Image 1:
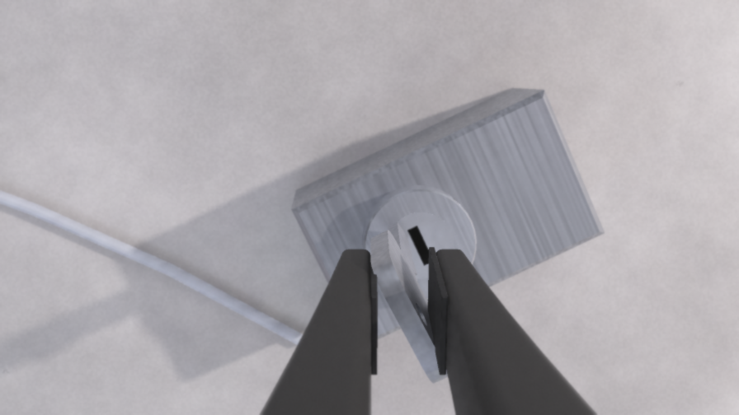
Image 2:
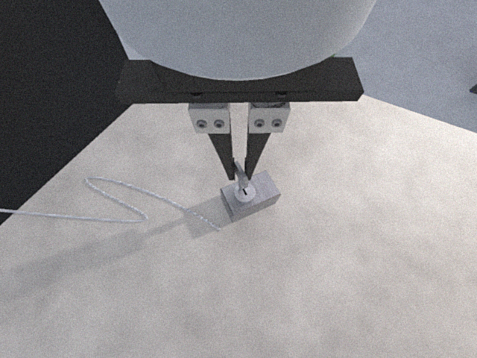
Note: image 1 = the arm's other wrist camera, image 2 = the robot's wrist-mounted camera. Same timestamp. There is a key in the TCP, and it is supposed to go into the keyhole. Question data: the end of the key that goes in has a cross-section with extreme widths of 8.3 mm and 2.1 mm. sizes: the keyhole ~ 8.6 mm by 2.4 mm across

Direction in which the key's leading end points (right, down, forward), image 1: [0.00, -0.24, 0.97]
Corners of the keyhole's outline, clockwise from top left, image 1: (407, 230), (417, 225), (434, 261), (423, 265)
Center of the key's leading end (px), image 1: (401, 237)
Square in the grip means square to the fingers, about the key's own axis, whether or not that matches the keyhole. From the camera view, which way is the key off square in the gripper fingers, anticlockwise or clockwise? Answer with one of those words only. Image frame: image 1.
anticlockwise
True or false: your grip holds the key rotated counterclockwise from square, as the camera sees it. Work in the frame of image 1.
True
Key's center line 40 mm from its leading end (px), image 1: (410, 307)
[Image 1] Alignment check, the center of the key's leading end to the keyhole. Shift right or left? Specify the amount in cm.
Right, 0.4 cm
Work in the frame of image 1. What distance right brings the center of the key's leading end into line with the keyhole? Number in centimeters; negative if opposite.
0.4
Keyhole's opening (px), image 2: (244, 191)
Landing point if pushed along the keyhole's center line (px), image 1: (400, 236)
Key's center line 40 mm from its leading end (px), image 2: (240, 174)
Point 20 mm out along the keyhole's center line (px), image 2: (246, 183)
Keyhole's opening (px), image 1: (420, 245)
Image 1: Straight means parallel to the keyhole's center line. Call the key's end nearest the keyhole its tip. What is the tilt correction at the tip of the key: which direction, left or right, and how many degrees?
Left, 3°
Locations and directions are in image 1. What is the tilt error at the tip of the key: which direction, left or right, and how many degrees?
Right, 3°
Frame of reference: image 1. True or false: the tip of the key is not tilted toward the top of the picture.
False
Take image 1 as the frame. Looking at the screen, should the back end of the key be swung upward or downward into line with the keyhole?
upward
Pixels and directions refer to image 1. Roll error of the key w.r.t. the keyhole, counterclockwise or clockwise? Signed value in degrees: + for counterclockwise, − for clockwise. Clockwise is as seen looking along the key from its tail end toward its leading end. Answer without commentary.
2
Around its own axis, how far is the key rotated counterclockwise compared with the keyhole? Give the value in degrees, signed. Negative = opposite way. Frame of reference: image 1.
2
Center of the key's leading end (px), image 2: (240, 189)
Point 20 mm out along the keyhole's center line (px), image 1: (433, 268)
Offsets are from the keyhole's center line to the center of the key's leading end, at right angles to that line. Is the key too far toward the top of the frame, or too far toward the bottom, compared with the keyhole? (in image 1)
Too far toward the top
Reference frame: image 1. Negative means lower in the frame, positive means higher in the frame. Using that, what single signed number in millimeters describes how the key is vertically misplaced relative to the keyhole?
+2 mm
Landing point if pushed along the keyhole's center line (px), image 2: (240, 189)
